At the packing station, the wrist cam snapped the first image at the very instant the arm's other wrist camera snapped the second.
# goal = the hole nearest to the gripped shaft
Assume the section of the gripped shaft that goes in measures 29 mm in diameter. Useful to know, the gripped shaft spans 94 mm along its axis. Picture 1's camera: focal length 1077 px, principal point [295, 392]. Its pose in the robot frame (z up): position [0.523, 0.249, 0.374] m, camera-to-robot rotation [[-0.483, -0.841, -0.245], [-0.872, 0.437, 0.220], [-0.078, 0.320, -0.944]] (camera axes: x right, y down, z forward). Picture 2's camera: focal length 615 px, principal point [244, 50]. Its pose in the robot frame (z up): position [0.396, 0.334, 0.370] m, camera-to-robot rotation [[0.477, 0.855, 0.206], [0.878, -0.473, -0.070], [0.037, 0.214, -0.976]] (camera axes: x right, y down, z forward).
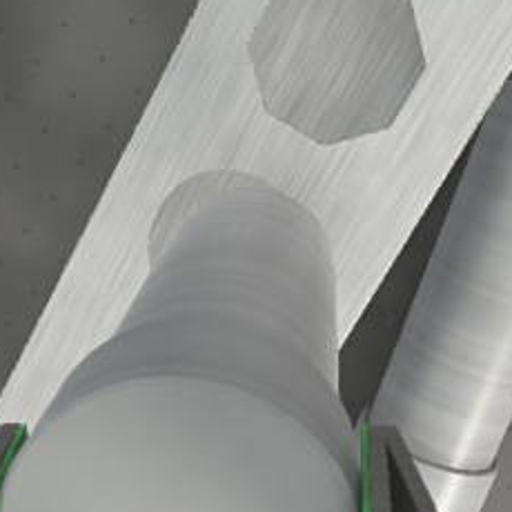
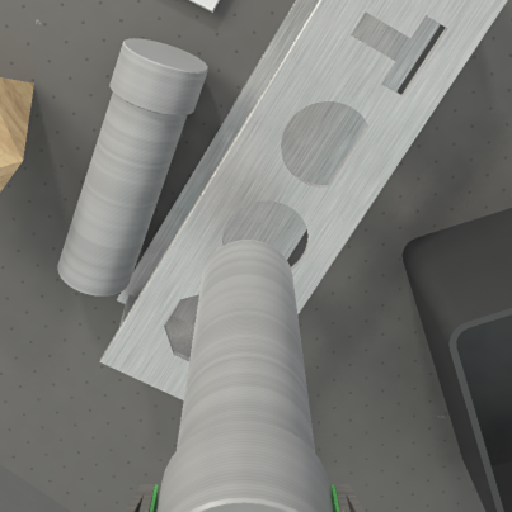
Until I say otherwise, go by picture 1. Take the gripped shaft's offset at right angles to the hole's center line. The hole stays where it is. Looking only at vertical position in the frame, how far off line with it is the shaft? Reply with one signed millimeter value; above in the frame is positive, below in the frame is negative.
+1.1 mm
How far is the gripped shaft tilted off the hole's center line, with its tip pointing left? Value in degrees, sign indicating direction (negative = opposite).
3
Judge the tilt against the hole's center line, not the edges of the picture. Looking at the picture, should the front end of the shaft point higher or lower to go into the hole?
lower
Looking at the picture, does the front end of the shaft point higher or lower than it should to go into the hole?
higher
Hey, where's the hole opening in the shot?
[226, 250]
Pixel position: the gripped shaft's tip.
[250, 272]
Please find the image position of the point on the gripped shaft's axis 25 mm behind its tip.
[239, 316]
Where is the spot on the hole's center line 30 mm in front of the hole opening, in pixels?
[201, 286]
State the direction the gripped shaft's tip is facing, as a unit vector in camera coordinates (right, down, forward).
[0.03, -0.37, 0.93]
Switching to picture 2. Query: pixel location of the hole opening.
[265, 240]
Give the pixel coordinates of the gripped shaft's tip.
[247, 282]
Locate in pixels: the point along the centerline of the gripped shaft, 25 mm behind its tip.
[247, 330]
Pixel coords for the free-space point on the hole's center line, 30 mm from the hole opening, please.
[272, 291]
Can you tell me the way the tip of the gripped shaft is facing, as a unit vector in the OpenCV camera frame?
[0.01, -0.17, 0.99]
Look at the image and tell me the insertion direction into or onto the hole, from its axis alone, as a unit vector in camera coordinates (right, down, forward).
[-0.04, -0.21, 0.98]
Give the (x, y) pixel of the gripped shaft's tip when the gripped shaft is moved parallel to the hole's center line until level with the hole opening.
[244, 243]
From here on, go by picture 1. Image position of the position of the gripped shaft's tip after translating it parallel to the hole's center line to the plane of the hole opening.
[265, 245]
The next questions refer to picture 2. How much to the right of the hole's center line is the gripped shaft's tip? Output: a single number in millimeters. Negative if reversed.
-7.5
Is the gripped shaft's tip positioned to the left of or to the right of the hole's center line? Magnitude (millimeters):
left, 7.5 mm
